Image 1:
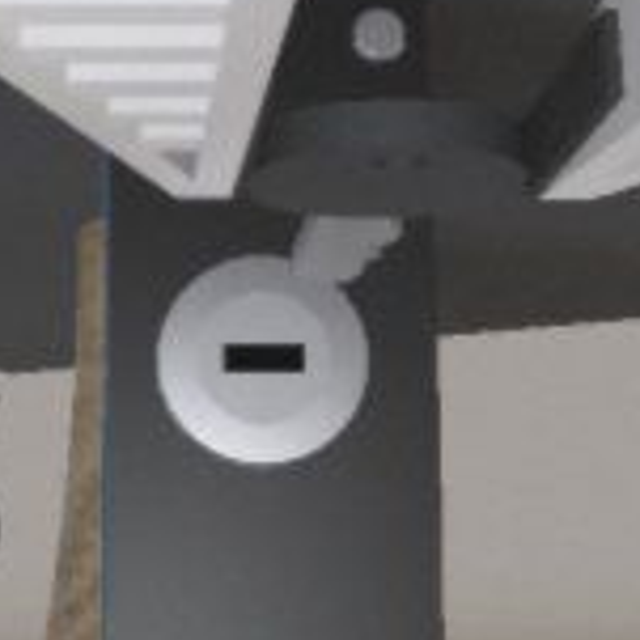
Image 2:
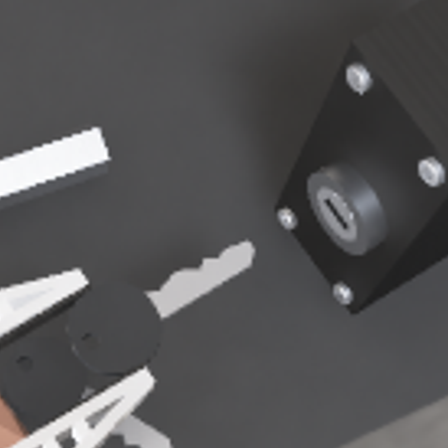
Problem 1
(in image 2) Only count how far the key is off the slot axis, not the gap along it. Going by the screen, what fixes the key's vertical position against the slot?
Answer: Bring it lower
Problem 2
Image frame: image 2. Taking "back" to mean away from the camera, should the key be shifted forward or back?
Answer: forward
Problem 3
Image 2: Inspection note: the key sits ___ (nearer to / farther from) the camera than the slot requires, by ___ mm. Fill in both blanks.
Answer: Farther from, 6.1 mm
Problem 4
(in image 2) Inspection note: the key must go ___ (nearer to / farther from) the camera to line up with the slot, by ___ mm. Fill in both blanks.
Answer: Nearer to, 6.1 mm
